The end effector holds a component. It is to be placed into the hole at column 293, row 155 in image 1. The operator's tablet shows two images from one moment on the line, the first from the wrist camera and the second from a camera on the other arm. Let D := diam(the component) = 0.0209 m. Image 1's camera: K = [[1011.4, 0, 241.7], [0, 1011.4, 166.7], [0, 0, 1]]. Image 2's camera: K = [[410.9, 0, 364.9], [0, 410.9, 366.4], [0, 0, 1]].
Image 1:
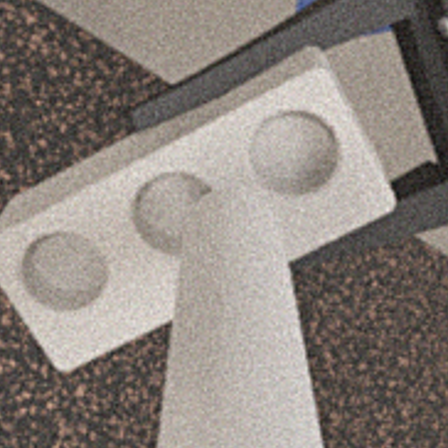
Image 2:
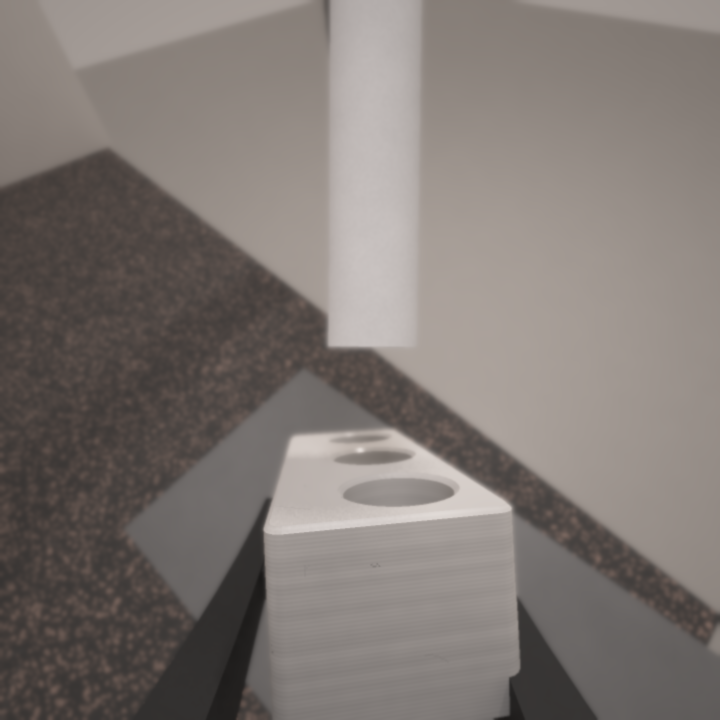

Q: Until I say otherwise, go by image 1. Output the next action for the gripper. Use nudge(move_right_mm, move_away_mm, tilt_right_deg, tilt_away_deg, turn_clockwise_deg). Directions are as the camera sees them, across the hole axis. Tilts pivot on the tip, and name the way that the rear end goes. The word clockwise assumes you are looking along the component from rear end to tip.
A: nudge(14.3, -8.3, -2, 4, 0)

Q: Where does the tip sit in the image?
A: [232, 234]

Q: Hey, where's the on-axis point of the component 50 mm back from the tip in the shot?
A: [235, 329]

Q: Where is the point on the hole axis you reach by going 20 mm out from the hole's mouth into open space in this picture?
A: [297, 183]

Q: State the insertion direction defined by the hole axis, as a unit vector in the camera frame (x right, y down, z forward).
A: [0.01, -0.31, 0.95]

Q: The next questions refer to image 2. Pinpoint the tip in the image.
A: [372, 347]

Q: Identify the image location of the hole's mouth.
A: [397, 487]

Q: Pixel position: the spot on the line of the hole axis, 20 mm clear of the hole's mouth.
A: [392, 383]

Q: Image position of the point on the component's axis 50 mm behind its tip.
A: [374, 128]

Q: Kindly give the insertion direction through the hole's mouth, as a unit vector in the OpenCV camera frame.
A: [0.05, 1.00, -0.01]

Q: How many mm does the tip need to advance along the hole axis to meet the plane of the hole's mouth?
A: 28.1 mm

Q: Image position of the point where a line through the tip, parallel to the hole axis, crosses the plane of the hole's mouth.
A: [378, 468]

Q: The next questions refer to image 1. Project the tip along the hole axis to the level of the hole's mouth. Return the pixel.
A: [234, 190]

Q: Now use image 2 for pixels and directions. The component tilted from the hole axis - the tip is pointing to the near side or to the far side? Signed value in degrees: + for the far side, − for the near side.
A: 3

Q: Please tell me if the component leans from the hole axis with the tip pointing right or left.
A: Left

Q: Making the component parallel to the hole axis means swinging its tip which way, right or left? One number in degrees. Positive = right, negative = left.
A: 3
